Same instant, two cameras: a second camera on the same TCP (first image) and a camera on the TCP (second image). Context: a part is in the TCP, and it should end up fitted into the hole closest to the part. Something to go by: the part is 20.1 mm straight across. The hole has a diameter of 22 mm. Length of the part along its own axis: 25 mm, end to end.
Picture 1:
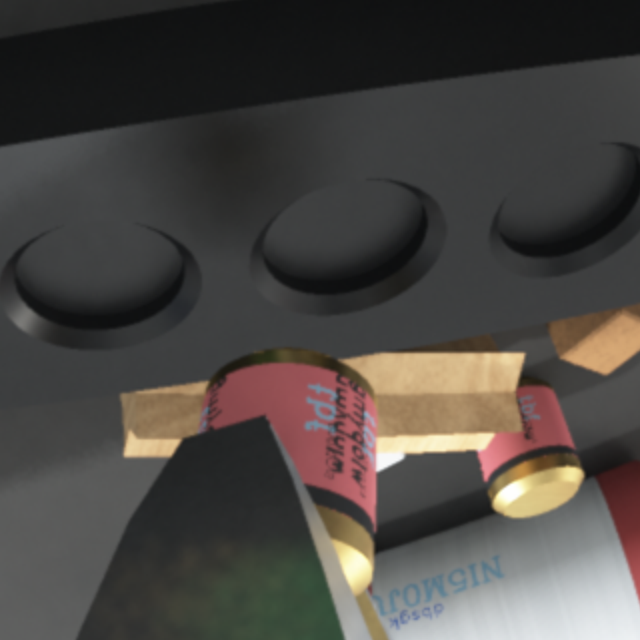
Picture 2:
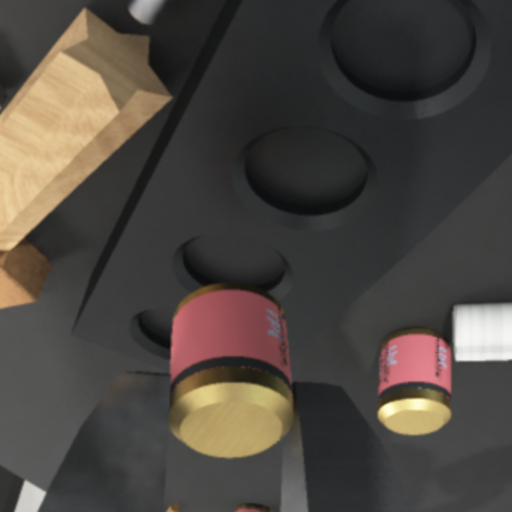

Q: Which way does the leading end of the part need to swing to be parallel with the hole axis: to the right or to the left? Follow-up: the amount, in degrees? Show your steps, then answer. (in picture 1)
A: Leading end at (291, 390)
10 mm back along its center line: (285, 463)
If it were straight, that would be at (306, 465)
The difference has a component of 19.8 px to the left
At about 8.99 px/mm, that's 19.8 / 8.99 = 2.2 mm
Its tail end leans asin(2.2 / 10) = 13° that way, so its leading end points to the right
Answer: 13 deg left

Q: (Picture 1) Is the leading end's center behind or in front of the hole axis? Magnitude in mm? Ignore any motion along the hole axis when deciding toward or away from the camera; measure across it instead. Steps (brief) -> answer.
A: Picture 1: leading end at (291, 390), hole at (349, 252)
Picture 2: leading end at (228, 314), hole at (232, 273)
Let g be the gap along the axis, d the offset away from picture 1's camera, and s the offset to the right in picture 1
s ≈ -10.9 mm
In picture 1 it looks 13.6 mm out along the axis: 0.78 g + 0.63 d + 0.04 s = 13.6
In picture 2 it looks 0.8 mm across the axis (right is positive): -0.99 d - 0.16 s = 0.8
Solving: g = 17.2 mm, d = 1.0 mm
Answer: 1.0 mm behind

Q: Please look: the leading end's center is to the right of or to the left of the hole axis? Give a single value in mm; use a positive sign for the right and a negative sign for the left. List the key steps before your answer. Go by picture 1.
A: Leading end at (291, 390), hole at (349, 252)
Gap along the axis ≈ 17.3 mm
Pushed straight in, it lands at (268, 278)
Its miss has a component of 85.0 px to the left
Scale that way ≈ 7.79 px/mm
Offset = 85.0 / 7.79 = 10.9 mm
Answer: -10.9

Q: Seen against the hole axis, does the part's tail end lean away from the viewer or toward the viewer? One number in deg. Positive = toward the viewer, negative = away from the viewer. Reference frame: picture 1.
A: +7
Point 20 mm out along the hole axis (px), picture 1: (386, 383)
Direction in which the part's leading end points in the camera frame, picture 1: [0.17, -0.68, 0.71]
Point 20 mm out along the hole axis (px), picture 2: (216, 355)
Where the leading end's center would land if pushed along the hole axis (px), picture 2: (242, 242)
